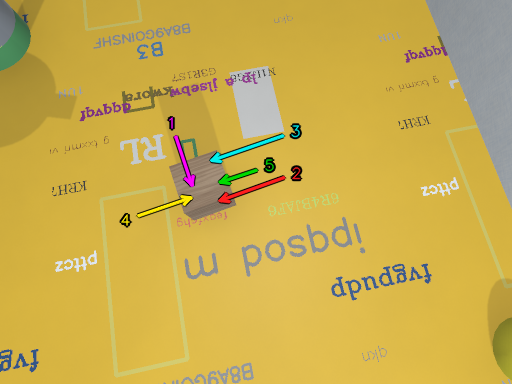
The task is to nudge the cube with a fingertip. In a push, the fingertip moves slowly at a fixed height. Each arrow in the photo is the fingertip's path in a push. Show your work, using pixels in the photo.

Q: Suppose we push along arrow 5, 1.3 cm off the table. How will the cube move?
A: Center of mass: (204, 187)
Path: (256, 170) to (220, 182)
The line of the push goes through the center of mass.
That leaves almost no lever to turn it.
Answer: It slides along with almost no turn.
